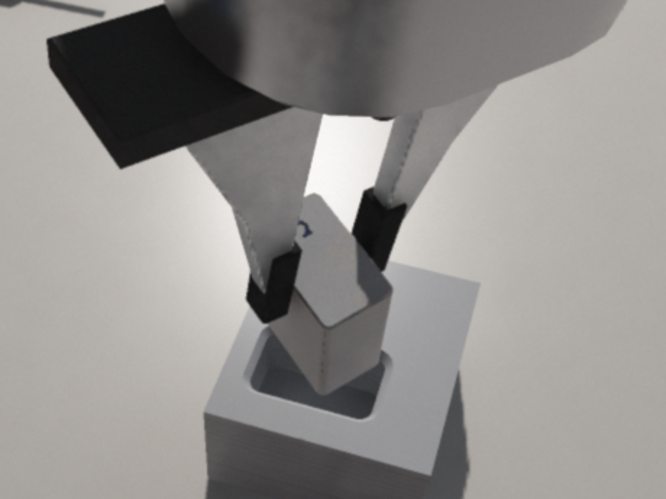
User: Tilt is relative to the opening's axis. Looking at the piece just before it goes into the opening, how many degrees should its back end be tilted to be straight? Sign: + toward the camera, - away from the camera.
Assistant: -11.8°
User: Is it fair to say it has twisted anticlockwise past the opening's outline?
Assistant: No
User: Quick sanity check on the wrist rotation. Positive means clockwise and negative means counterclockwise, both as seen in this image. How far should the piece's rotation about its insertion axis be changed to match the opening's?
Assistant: -40.0°
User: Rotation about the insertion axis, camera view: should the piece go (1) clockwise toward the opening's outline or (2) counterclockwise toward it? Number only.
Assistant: 2
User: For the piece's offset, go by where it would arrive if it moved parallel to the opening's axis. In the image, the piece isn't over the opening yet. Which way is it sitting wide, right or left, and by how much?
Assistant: Left, 1.5 mm
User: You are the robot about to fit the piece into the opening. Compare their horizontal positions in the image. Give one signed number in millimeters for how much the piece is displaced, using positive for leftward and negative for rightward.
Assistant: +1.5 mm
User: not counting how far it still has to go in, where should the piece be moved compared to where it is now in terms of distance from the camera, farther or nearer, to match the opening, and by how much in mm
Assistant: farther, 5.9 mm
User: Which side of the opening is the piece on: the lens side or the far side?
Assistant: the lens side
